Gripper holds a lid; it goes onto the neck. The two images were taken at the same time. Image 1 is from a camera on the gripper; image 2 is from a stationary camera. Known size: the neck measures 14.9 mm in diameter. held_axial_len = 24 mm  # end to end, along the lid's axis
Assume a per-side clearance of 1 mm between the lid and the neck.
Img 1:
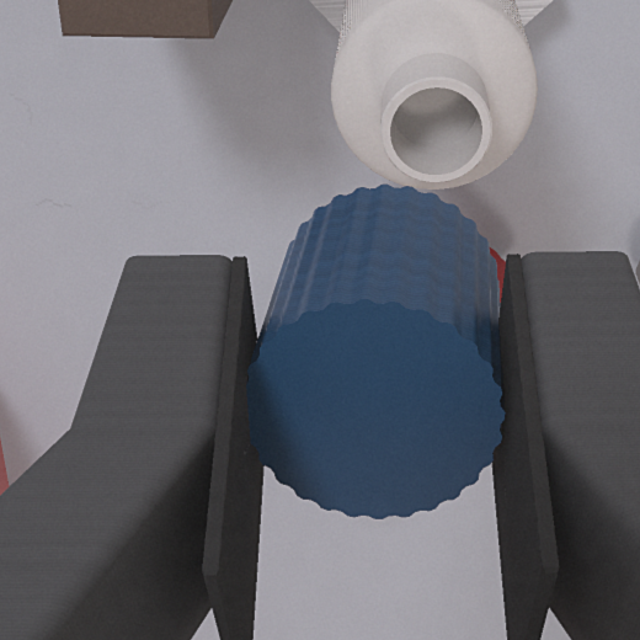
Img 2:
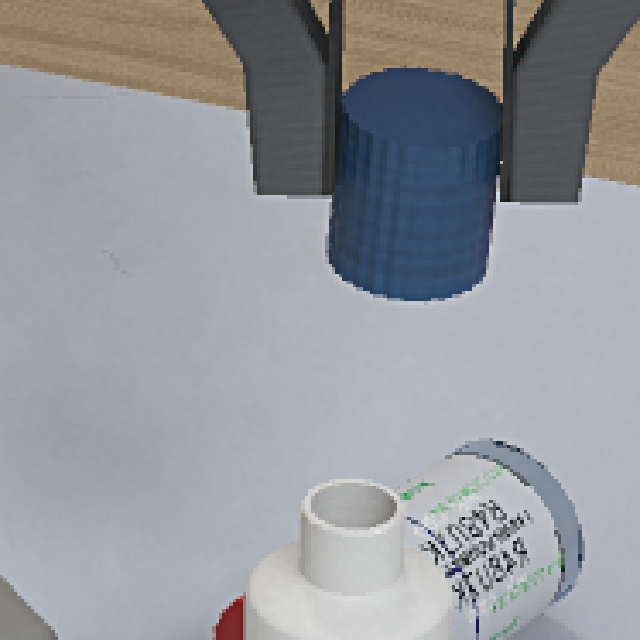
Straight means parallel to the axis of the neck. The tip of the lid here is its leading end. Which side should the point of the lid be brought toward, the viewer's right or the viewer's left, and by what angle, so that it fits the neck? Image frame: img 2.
The viewer's right, 3°

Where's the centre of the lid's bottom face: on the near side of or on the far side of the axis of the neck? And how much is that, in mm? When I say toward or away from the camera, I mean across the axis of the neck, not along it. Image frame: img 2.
Far side, 1.1 mm

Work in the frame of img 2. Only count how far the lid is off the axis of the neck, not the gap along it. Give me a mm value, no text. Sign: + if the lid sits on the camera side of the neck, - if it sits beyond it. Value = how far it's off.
-1.1

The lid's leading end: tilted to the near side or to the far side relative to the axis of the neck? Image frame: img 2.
Far side

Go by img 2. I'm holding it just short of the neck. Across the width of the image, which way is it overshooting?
To the right.

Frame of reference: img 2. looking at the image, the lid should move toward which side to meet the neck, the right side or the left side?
the left side
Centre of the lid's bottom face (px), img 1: x=389, y=285
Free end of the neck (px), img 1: x=436, y=132
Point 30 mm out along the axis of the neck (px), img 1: x=442, y=233
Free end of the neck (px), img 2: x=353, y=505
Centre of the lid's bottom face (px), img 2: x=406, y=259
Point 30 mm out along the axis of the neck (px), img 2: x=362, y=321
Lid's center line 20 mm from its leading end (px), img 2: x=421, y=132
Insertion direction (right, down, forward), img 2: [-0.02, 0.88, 0.48]
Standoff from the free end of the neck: 39.6 mm
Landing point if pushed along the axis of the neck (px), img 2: x=393, y=503
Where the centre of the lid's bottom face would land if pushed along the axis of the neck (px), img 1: x=393, y=140
